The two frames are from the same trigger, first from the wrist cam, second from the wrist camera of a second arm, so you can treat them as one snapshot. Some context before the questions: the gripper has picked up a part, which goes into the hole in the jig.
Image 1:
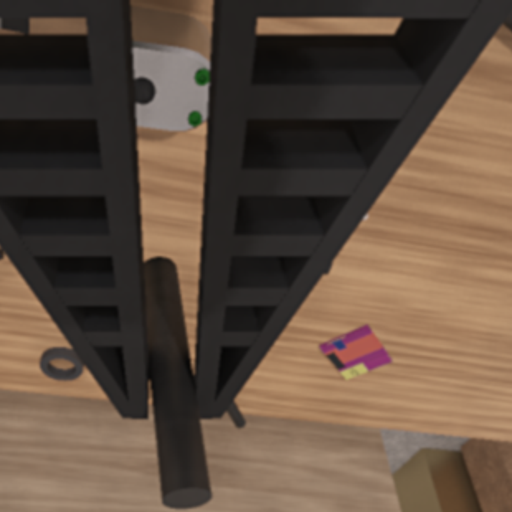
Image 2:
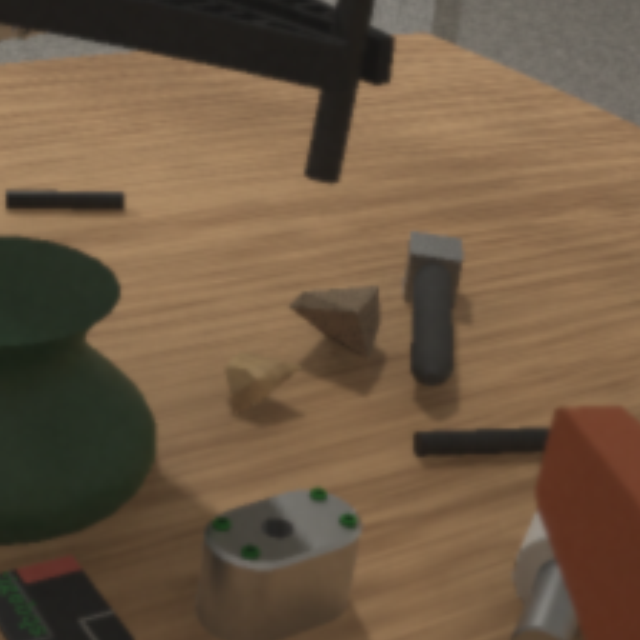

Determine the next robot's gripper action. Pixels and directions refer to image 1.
Swing the part's tail end 6° left, pivoting on its tip. Shift the part 5.0 mm left and 5.8 mm to the far side. Then slide it straight in.
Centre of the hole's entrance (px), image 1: (142, 91)
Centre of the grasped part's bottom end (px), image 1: (158, 271)
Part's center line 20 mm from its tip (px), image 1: (169, 359)
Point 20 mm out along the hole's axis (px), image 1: (139, 131)
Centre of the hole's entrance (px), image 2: (277, 528)
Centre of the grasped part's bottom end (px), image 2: (321, 177)
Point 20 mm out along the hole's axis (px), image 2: (288, 448)
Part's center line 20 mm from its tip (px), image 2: (341, 75)
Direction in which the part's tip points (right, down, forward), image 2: [-0.12, 0.88, 0.46]
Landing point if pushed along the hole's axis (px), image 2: (278, 507)
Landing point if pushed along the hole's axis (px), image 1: (162, 69)
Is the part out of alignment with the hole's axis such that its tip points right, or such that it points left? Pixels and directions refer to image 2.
Left
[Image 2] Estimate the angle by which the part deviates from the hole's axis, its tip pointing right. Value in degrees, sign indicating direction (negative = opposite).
-5
